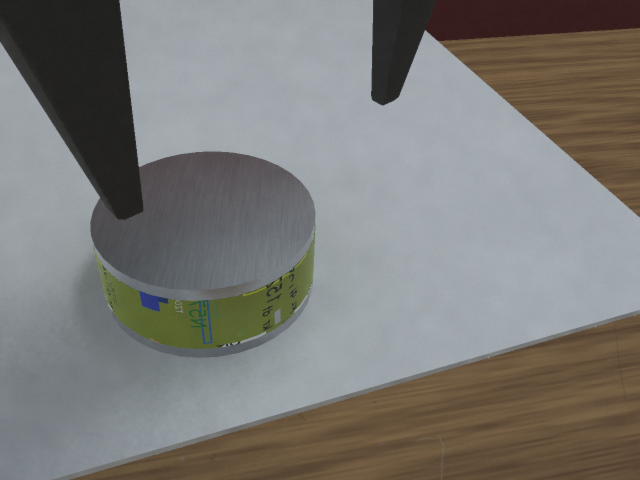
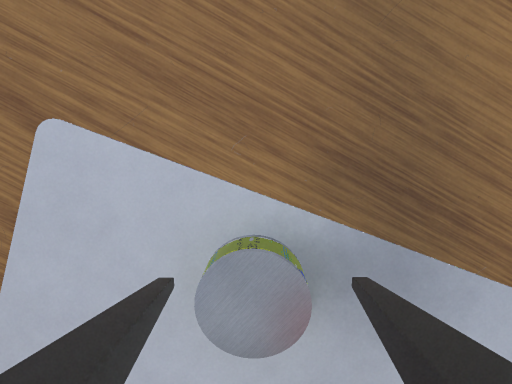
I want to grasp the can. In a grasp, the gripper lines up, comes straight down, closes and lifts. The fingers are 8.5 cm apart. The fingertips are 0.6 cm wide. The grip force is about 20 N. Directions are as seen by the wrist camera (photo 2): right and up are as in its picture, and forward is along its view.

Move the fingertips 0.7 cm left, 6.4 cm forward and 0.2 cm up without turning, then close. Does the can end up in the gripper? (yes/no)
no

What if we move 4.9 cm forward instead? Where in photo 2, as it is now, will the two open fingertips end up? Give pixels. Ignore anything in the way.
(196, 257) and (325, 256)

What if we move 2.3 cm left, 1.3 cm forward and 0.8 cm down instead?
(137, 289) and (298, 289)

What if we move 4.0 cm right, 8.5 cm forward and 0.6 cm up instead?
(256, 239) and (364, 238)
